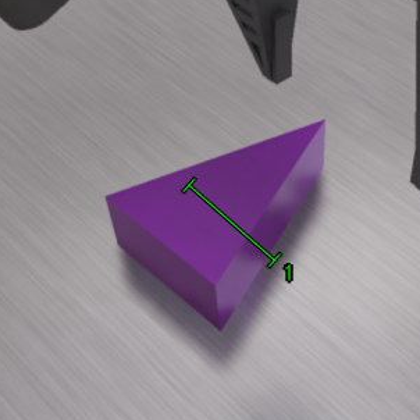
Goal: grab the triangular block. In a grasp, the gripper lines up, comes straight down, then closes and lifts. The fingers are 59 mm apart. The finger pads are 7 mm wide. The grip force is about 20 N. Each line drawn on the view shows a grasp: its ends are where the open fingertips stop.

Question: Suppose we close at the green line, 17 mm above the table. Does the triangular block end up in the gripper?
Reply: Yes
